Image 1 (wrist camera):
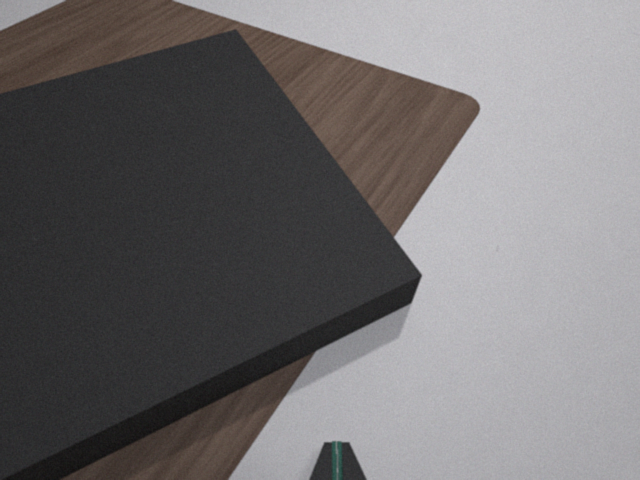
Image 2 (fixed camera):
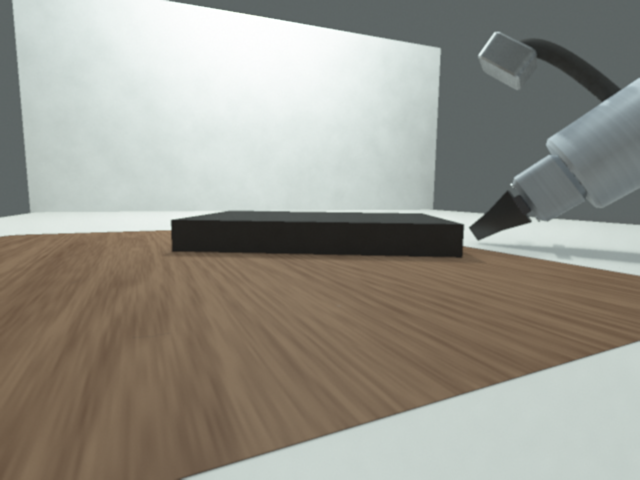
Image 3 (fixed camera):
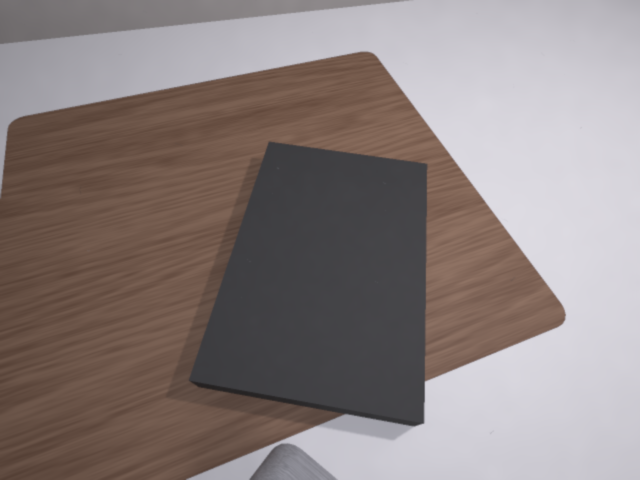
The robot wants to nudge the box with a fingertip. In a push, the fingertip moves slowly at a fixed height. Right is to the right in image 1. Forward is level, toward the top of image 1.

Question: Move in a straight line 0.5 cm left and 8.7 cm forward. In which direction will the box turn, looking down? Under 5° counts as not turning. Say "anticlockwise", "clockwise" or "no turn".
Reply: anticlockwise
